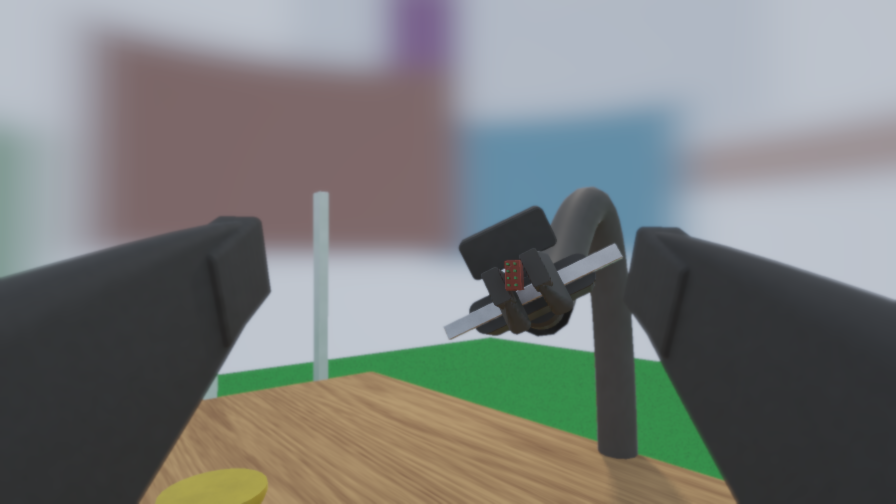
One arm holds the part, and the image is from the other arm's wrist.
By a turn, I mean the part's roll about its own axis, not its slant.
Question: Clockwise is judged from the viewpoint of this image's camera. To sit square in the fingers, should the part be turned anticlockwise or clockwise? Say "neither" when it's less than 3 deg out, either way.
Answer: Anticlockwise

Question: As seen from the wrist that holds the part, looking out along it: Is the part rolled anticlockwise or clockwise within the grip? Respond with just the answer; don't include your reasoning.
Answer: Anticlockwise

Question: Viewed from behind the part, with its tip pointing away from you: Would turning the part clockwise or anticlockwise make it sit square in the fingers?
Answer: Clockwise
